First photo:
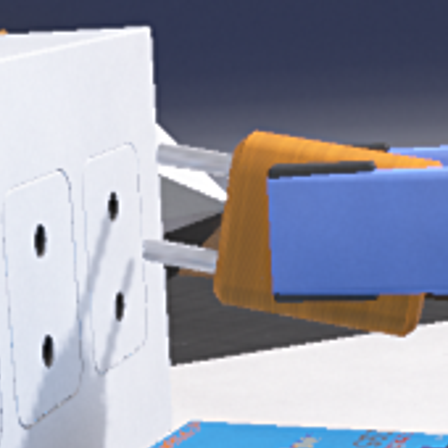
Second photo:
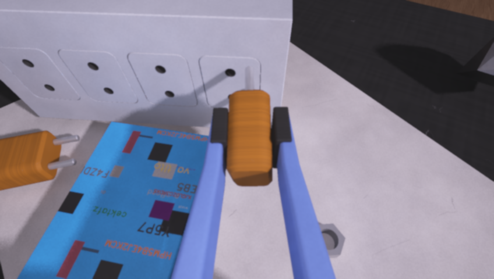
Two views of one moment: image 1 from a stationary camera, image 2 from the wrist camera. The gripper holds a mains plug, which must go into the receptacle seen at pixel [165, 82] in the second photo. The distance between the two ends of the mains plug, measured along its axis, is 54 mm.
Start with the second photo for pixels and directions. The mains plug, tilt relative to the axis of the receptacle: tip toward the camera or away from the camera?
Toward

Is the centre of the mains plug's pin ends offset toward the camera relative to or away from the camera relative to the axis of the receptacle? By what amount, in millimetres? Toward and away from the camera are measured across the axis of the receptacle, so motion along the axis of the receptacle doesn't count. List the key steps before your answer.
The second photo: tip at [250, 79], receptacle at [165, 82]
The first photo: tip at [150, 201], receptacle at [44, 296]
Let g be the gap along the axis, d the offset away from the second photo's camera, and s the offset to the right in the second photo
s ≈ 44.3 mm
In the second photo it looks -18.3 mm out along the axis: 0.75 g + 0.65 d - 0.12 s = -18.3
In the first photo it looks -18.3 mm across the axis (down is positive): 0.99 d + 0.13 s = -18.3
Solving: g = 3.7 mm, d = -24.3 mm
=> Toward, 24.3 mm

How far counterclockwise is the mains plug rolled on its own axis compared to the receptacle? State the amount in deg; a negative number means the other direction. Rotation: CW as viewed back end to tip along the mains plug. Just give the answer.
3

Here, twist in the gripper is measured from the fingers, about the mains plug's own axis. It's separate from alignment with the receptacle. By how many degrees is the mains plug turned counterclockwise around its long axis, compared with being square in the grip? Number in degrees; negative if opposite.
4
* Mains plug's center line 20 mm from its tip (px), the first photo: [252, 219]
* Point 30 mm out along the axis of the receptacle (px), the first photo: [215, 296]
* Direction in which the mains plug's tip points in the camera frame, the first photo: [-0.95, -0.19, 0.24]
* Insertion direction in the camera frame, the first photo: [-0.93, -0.01, 0.37]
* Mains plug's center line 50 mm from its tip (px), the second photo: [251, 171]
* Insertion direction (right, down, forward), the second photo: [0.09, -0.82, 0.56]
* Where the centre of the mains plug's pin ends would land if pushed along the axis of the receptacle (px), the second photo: [251, 74]
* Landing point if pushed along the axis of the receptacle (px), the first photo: [132, 201]

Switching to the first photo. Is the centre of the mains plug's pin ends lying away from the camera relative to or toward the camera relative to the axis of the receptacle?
Away
